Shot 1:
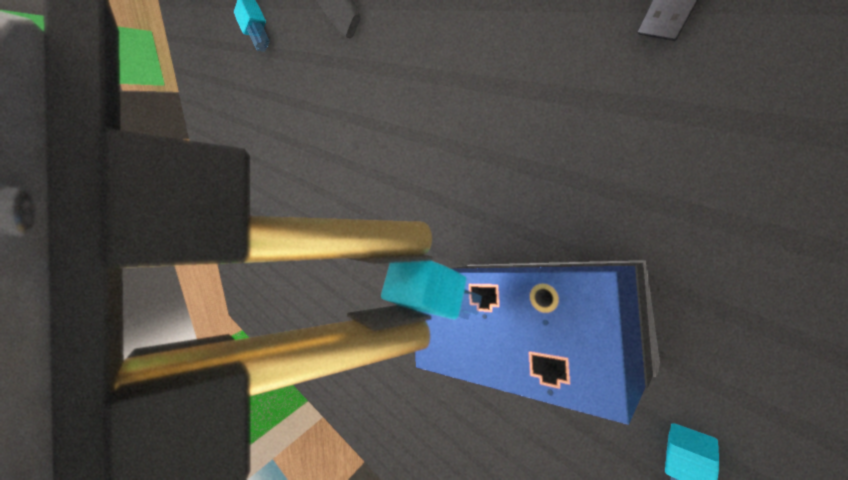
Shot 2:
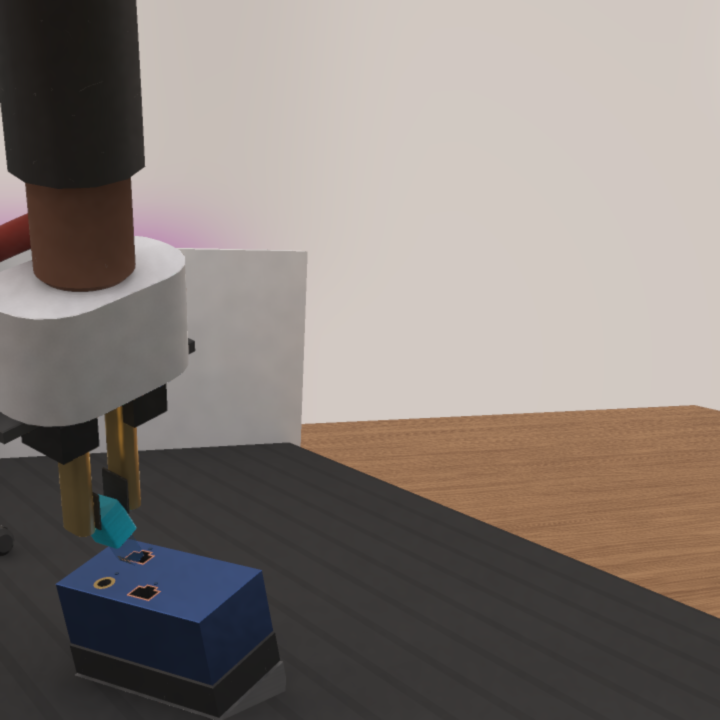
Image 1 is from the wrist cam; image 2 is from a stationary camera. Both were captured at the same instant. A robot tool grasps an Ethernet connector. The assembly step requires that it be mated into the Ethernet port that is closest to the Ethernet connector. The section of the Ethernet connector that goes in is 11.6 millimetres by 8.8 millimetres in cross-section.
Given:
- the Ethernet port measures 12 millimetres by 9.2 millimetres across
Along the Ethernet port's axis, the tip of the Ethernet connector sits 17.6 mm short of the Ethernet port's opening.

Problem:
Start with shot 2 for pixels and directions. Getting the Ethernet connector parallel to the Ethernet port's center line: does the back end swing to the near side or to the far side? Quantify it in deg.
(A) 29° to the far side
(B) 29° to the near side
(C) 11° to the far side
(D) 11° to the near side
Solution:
C

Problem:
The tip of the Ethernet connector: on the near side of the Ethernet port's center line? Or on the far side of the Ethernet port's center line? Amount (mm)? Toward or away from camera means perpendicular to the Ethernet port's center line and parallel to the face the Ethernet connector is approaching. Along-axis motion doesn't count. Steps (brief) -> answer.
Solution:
Shot 2: leading end at (131,557), Ethernet port at (143,593)
Shot 1: leading end at (465,303), Ethernet port at (483,295)
Let g be the gap along the axis, d the offset away from shot 2's camera, and s the offset to the right in shot 2
s ≈ -1.9 mm
In shot 2 it looks 16.8 mm out along the axis: 0.87 g + 0.49 d = 16.8
In shot 1 it looks 1.3 mm across the axis (down is positive): 0.82 d + 0.57 s = 1.3
Solving: g = 17.7 mm, d = 2.9 mm
=> 2.9 mm to the far side

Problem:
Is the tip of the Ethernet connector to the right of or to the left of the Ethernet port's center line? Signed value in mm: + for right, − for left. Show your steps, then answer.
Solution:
Leading end at (131,557), Ethernet port at (143,593)
Gap along the axis ≈ 17.6 mm
Pushed straight in, it lands at (138,591)
Its miss has a component of 4.3 px left
Scale that way ≈ 2.24 px/mm
Offset = 4.3 / 2.24 = 1.9 mm
=> -1.9

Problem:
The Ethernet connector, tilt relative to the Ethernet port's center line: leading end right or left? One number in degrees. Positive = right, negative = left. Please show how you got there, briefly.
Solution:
Leading end at (131,557)
30 mm back along its center line: (100,512)
If it were straight, that would be at (117,499)
The difference has a component of 19.3 px left
At about 2.32 px/mm, that's 19.3 / 2.32 = 8.3 mm
Its back end leans asin(8.3 / 30) = 16° that way, so its leading end points right
=> 16

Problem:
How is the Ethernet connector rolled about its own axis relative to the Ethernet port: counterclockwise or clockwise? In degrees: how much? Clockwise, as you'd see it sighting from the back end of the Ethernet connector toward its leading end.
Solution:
6° clockwise
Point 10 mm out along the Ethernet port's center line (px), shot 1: (469,298)
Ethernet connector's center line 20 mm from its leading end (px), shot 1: (432,290)
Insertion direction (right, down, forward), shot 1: [0.67, 0.01, 0.74]
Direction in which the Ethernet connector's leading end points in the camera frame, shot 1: [0.61, 0.34, 0.72]
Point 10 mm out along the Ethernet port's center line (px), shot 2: (139,574)
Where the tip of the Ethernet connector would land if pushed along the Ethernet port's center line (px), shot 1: (491,296)

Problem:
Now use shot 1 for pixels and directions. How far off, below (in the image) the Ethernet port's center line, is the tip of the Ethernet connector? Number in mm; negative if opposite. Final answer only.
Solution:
1.4

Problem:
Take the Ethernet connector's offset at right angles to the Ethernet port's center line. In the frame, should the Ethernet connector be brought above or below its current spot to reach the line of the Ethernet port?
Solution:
Above

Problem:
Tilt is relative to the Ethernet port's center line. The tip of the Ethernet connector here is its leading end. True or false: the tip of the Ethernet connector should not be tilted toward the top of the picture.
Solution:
False

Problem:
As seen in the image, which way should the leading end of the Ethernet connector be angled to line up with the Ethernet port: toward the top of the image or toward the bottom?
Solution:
top
